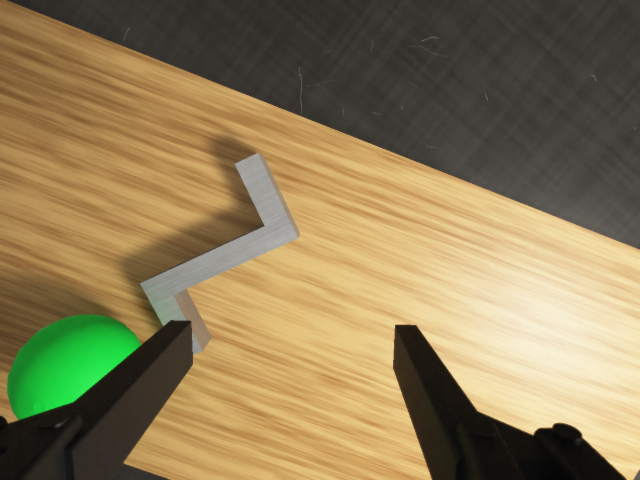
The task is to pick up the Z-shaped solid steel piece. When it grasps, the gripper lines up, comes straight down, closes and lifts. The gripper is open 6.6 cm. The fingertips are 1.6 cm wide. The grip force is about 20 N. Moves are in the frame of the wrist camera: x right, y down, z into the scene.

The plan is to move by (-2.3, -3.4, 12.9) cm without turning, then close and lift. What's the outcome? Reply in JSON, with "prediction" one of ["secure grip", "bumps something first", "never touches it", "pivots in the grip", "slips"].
{"prediction": "bumps something first"}
